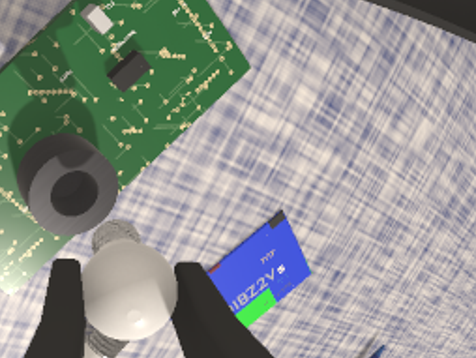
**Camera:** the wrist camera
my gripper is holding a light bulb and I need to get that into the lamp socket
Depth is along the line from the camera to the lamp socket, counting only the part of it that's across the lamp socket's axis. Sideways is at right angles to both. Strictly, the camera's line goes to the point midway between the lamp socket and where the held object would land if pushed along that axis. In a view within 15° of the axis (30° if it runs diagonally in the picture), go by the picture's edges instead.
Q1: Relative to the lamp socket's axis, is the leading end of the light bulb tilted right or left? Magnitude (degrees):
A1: Right, 9°

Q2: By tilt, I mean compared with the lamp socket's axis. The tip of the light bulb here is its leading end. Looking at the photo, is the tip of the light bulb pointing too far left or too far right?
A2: It's pointing too far right.

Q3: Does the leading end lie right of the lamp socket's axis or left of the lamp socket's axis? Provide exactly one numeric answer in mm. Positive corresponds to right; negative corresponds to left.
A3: 1

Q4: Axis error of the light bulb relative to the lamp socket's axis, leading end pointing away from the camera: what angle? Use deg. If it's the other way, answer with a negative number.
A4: 15

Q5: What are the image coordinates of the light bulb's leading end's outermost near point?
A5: (102, 222)

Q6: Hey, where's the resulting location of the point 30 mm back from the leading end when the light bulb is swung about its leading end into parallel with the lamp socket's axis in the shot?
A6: (170, 314)

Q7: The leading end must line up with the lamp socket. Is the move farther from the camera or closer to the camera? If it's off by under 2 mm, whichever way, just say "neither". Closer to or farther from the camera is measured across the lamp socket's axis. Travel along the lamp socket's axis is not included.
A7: Closer

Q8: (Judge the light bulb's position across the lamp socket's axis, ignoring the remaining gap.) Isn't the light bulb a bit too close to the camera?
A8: No

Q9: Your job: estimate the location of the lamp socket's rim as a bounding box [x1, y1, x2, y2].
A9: [50, 170, 98, 216]

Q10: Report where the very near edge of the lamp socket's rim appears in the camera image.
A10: (61, 176)

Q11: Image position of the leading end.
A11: (115, 241)

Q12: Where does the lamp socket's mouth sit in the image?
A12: (74, 194)

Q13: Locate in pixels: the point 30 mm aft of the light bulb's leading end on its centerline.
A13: (131, 304)

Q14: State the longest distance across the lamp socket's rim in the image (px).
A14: 51 px

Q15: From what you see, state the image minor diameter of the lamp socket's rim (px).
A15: 43 px

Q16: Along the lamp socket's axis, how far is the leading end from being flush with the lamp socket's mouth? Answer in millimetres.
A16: 19 mm

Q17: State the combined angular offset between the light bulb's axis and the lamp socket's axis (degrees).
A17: 17°
